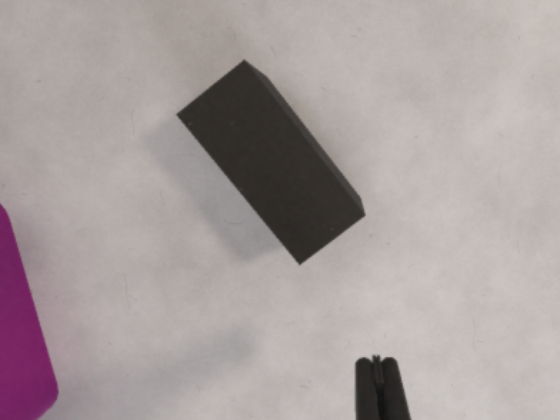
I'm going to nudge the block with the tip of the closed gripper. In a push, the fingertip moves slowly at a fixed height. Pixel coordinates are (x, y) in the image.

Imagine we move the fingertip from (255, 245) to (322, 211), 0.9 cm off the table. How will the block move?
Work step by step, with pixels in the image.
In the image, it goes mostly right.
The center of mass is at (282, 162). Projected to the push's height, it's at (286, 160).
The push's line passes below the center of mass.
Pushing right, below the center of mass, turns it counterclockwise.
Answer: It slides, and turns counterclockwise by about 35° (seen from above).
